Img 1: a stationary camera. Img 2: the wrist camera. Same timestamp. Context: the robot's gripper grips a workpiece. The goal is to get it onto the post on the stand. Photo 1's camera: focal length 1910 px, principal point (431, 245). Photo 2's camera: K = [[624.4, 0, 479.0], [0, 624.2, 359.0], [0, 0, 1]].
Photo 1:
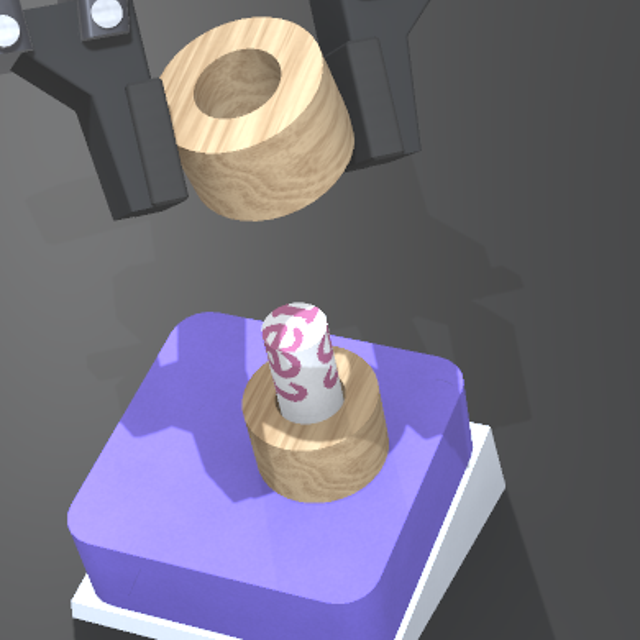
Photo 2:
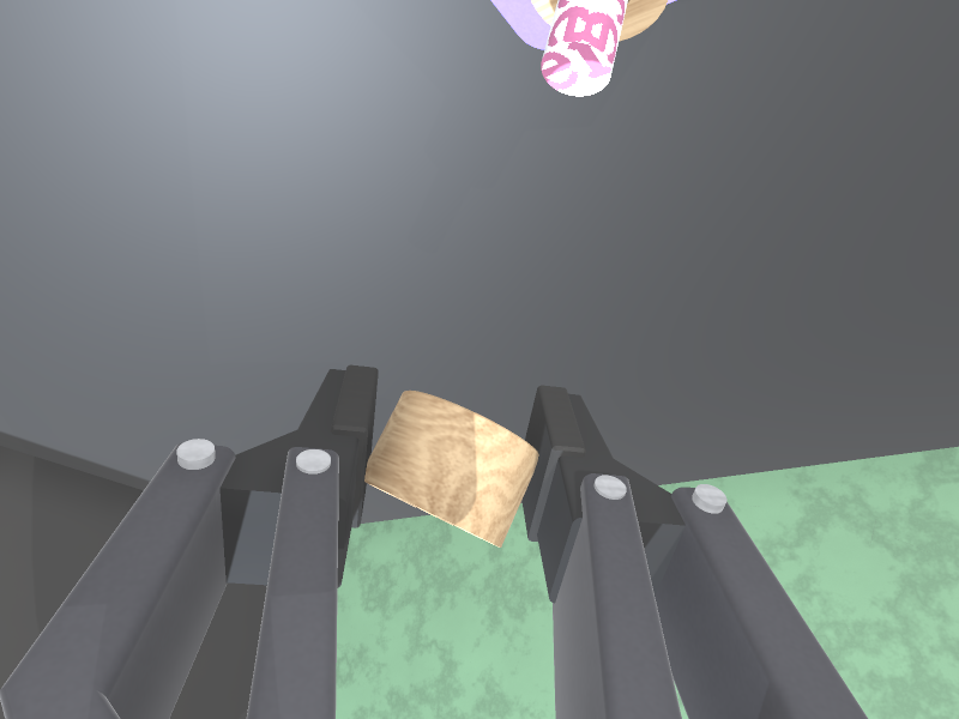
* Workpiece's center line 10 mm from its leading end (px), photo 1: (252, 112)
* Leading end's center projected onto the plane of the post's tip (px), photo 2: (543, 141)
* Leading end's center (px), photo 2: (471, 425)
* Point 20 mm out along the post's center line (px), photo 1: (276, 252)
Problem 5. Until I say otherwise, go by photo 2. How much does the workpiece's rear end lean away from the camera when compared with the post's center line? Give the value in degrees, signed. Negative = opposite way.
1.8
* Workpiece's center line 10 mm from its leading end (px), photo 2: (446, 476)
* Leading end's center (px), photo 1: (273, 153)
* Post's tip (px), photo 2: (575, 70)
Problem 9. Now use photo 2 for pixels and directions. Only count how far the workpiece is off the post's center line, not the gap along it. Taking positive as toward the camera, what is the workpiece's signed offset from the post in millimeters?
-20.7 mm
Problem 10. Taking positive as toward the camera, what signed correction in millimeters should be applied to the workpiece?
+20.7 mm
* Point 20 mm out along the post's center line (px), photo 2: (552, 165)
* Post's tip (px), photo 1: (294, 327)
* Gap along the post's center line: 61.4 mm
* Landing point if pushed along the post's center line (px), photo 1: (329, 405)
